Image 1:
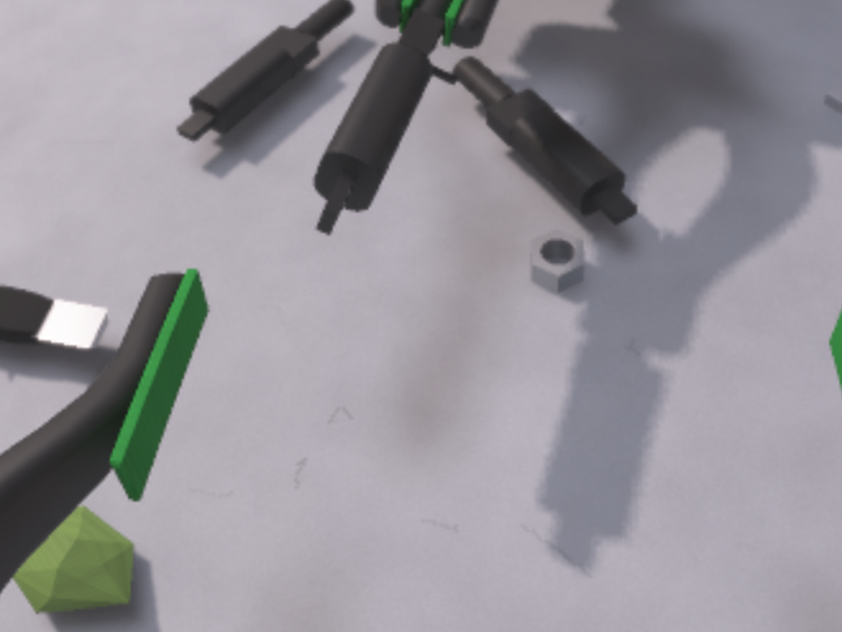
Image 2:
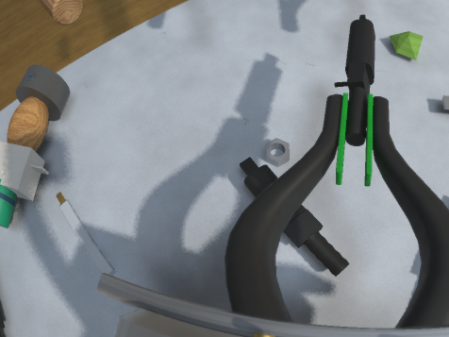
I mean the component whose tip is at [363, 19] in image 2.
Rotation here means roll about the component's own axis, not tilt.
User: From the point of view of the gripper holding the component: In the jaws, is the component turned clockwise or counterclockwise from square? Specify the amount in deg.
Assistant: counterclockwise, 12 degrees
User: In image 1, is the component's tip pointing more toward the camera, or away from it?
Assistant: toward
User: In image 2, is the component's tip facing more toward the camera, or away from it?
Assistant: away
